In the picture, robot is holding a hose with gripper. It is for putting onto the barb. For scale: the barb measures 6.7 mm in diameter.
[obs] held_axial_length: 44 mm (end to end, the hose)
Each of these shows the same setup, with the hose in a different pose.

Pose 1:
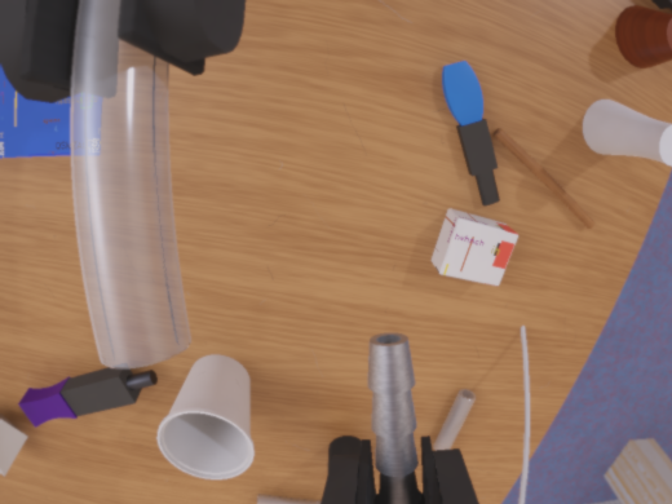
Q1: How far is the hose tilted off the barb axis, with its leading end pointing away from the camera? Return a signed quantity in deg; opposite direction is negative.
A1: -1.3

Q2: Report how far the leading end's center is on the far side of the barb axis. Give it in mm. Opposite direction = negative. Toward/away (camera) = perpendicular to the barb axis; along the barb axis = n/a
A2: -10.4

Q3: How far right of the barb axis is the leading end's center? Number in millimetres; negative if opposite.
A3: -28.3
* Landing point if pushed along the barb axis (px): (161, 407)

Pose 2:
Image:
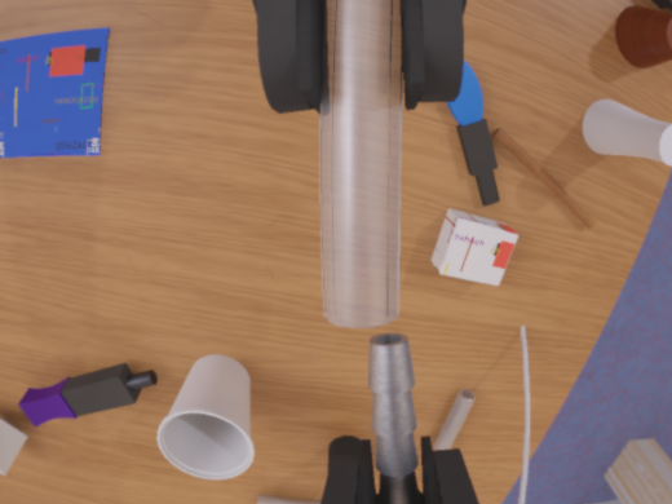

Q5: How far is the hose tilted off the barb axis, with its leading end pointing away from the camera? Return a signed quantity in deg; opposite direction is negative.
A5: 2.3

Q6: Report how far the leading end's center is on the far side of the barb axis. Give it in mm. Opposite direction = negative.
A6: 0.8

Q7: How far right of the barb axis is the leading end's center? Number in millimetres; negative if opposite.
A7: -3.4

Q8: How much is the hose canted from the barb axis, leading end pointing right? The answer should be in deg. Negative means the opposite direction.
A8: -3.0
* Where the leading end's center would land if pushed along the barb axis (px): (363, 338)
